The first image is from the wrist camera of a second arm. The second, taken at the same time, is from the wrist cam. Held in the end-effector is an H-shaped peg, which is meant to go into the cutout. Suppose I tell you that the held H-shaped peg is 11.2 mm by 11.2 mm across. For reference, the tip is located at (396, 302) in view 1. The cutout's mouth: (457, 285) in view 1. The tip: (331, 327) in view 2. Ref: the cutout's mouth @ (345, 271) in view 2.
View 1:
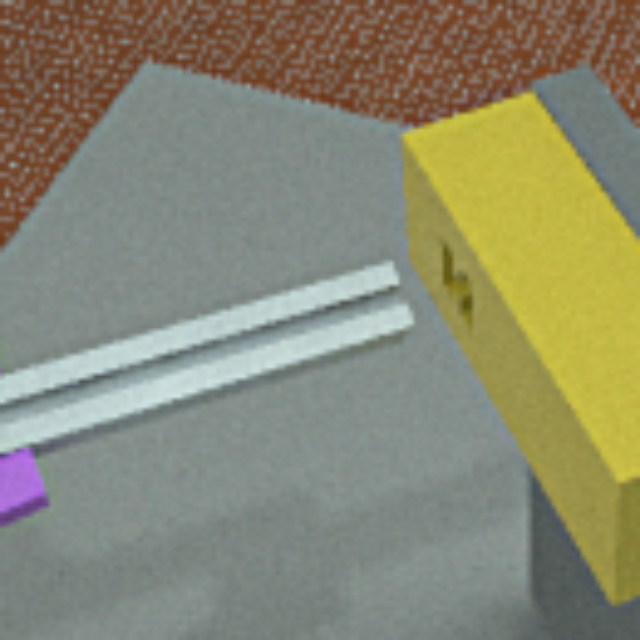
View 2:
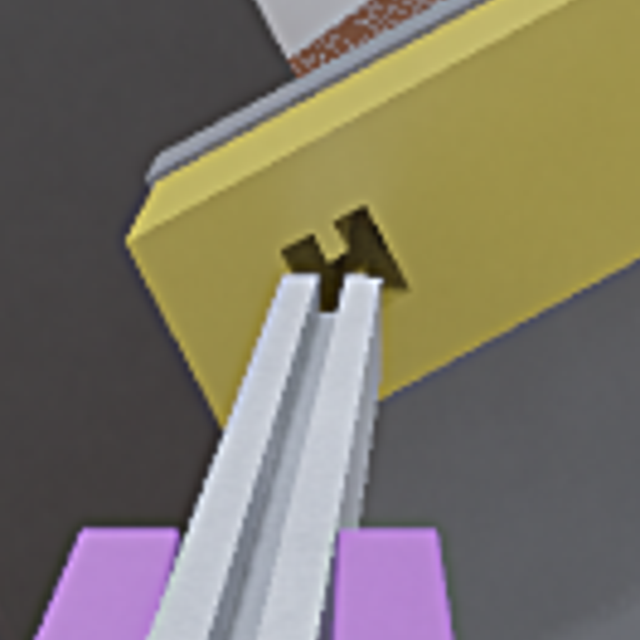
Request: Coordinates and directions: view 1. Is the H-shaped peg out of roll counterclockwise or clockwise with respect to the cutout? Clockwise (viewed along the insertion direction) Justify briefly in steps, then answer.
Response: Across its tip, its midline runs from (385, 271) to (407, 334)
Matched to the cutout, that would run from (383, 279) to (409, 326)
So it's rolled about 28° clockwise
So: clockwise

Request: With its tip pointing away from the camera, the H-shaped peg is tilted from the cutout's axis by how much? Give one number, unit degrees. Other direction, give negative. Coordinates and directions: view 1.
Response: 3

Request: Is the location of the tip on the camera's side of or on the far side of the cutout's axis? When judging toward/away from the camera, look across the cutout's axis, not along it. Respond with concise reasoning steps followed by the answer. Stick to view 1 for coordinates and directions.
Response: View 1: tip at (396, 302), cutout at (457, 285)
View 2: tip at (331, 327), cutout at (345, 271)
Let g be the gap along the axis, d the offset away from view 1's camera, and s the offset downward in view 1
s ≈ -0.6 mm
In view 1 it looks 10.3 mm out along the axis: 0.97 g + 0.25 d = 10.3
In view 2 it looks 6.1 mm out along the axis: 0.33 g + 0.94 d + 0.08 s = 6.1
Solving: g = 9.8 mm, d = 3.1 mm
So: far side

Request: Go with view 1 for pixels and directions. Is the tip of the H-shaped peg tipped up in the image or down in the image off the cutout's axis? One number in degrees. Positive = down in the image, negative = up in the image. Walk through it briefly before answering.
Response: Tip at (396, 302)
50 mm back along its center line: (97, 393)
If it were straight, that would be at (100, 408)
The difference has a component of 14.5 px up in the image
At about 6.44 px/mm, that's 14.5 / 6.44 = 2.3 mm
Its back end leans asin(2.3 / 50) = 3° that way, so its tip points down in the image
So: 3
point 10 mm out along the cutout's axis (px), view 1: (401, 305)
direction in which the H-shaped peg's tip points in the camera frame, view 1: [0.89, -0.24, 0.38]
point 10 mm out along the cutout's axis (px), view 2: (342, 301)
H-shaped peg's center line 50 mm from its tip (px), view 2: (282, 522)
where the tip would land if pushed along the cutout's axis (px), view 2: (335, 295)
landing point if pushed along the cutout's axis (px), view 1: (451, 283)
